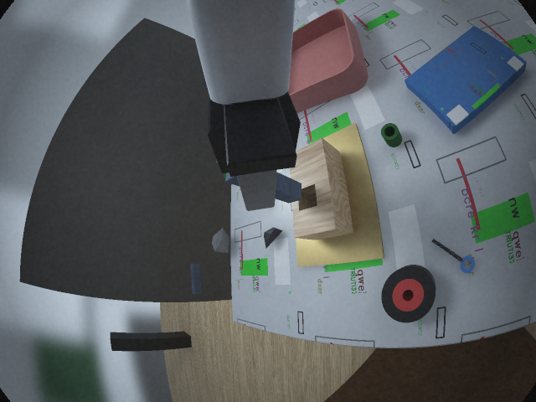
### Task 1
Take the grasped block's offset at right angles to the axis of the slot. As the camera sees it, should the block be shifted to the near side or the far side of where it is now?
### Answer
the near side

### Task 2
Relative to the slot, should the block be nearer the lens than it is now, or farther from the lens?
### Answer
Nearer

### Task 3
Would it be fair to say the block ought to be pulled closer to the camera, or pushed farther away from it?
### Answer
pulled

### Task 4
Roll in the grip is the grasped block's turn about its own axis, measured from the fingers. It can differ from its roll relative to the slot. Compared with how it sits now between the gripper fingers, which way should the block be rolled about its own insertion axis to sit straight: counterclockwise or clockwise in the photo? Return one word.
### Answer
counterclockwise

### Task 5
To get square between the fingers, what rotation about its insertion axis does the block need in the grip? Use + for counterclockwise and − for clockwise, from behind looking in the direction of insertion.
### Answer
12°

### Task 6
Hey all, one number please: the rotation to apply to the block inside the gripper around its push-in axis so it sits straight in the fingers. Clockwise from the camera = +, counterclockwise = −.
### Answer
-12°
